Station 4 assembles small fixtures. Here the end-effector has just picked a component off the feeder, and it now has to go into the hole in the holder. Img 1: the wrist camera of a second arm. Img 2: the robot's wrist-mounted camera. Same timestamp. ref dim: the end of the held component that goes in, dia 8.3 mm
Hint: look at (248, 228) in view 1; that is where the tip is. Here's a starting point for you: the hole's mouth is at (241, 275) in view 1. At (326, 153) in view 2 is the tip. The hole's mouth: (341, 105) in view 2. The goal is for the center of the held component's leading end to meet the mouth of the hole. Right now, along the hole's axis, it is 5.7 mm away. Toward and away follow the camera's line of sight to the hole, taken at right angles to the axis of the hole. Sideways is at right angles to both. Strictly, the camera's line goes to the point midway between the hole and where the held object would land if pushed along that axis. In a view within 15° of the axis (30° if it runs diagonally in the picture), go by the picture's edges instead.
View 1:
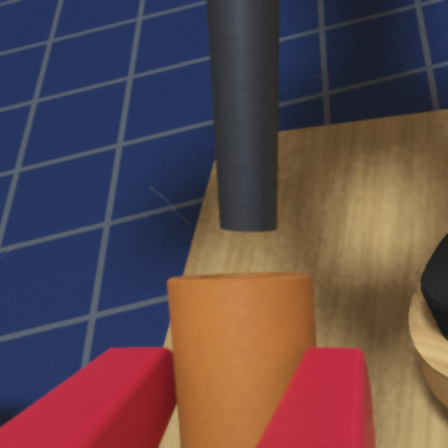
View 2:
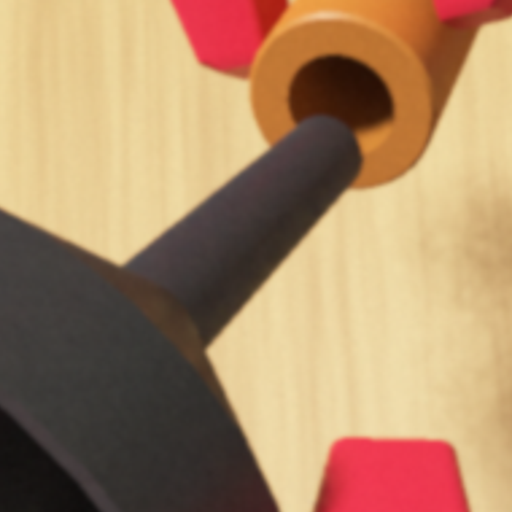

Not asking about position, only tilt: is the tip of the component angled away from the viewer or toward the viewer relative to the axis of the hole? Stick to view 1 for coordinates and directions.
away
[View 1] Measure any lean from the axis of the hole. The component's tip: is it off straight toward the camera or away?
Away, by 8°.
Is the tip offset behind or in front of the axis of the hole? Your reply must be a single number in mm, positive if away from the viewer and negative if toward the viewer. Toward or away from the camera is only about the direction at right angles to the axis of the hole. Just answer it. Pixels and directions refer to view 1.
1
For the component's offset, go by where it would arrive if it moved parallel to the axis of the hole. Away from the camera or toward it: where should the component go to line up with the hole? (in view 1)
Toward it
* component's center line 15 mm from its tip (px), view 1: (245, 102)
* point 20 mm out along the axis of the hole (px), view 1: (229, 108)
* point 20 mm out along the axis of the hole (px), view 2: (280, 212)
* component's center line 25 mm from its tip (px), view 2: (200, 273)
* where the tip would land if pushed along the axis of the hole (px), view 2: (341, 125)
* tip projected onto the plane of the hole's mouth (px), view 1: (252, 274)
